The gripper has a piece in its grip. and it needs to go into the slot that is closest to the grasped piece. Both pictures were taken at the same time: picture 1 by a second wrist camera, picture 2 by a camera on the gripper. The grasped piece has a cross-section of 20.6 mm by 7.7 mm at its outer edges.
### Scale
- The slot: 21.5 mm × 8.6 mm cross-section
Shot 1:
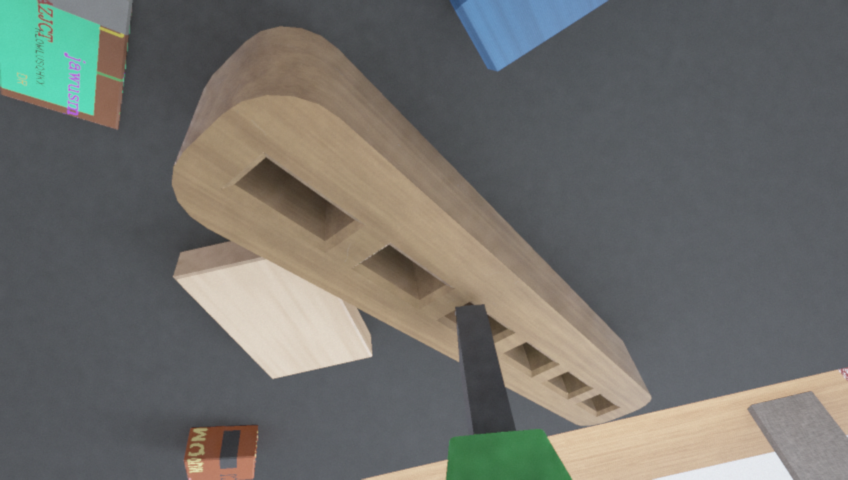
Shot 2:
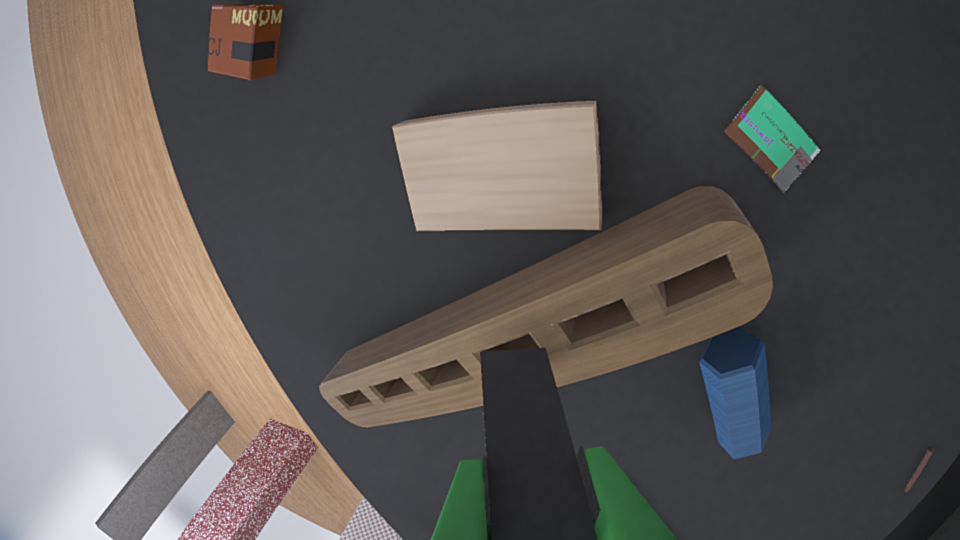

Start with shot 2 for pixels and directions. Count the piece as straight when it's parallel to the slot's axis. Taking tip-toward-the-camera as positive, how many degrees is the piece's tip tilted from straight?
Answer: -11 degrees
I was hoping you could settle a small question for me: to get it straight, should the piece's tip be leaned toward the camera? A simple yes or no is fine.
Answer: Yes
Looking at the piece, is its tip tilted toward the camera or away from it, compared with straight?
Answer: away
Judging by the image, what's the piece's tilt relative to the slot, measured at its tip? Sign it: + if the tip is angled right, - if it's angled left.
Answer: -18°
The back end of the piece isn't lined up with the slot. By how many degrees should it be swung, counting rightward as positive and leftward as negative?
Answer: -18°
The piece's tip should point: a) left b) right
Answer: b
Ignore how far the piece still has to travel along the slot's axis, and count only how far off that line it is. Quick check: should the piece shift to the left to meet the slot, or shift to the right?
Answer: It should shift to the left.
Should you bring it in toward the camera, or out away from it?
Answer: Out away from it
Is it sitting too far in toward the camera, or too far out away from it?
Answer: Too far in toward the camera
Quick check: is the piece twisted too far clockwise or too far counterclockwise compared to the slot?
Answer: clockwise
